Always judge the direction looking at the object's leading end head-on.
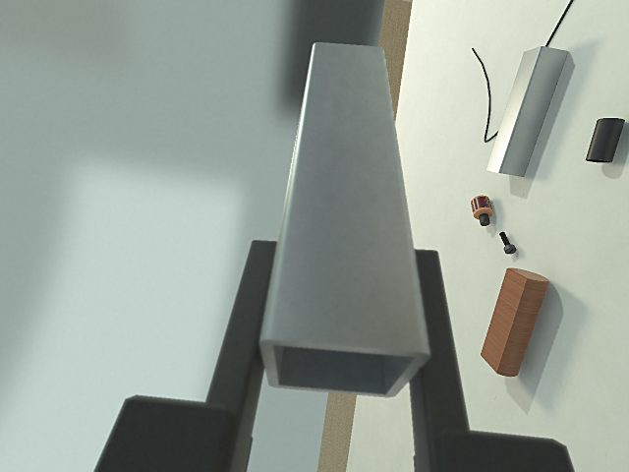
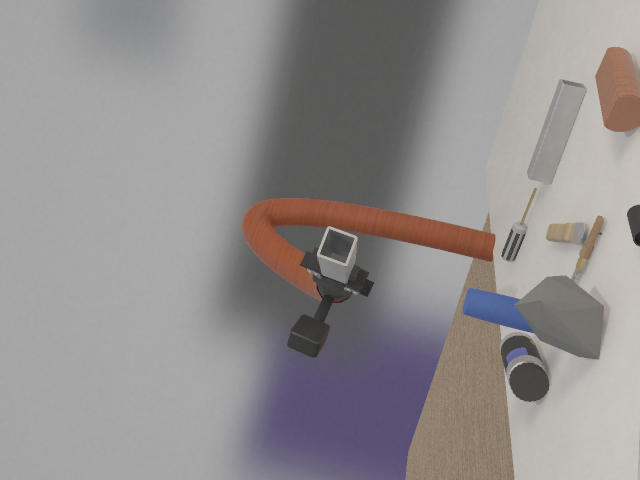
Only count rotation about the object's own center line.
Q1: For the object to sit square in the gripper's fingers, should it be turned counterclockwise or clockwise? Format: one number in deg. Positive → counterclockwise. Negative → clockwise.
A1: -4.6
